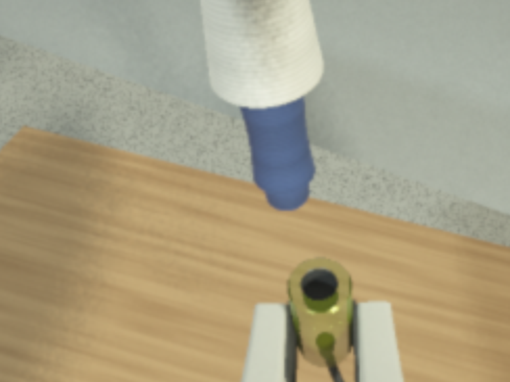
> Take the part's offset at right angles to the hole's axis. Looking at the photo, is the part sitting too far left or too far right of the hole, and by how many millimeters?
Too far left, 3.1 mm

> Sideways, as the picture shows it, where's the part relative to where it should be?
Too far left

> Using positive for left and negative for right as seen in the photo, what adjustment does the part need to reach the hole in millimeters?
-3.1 mm

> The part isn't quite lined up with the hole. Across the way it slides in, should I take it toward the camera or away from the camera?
away

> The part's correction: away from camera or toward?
Away from the camera.
